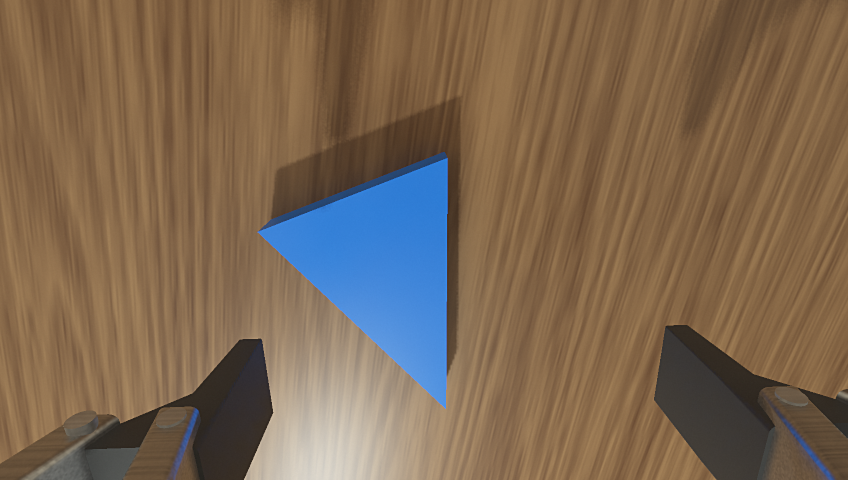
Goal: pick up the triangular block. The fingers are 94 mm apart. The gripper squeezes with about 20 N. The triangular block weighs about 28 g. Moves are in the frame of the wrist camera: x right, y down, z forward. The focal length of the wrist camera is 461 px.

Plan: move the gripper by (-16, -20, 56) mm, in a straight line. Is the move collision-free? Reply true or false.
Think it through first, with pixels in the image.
Path of the gripper's tip: (464, 370) to (407, 271)
Height above the table: 49 mm to -11 mm
After 51 mm, a finger hits the table at (554, 251).
Answer: false
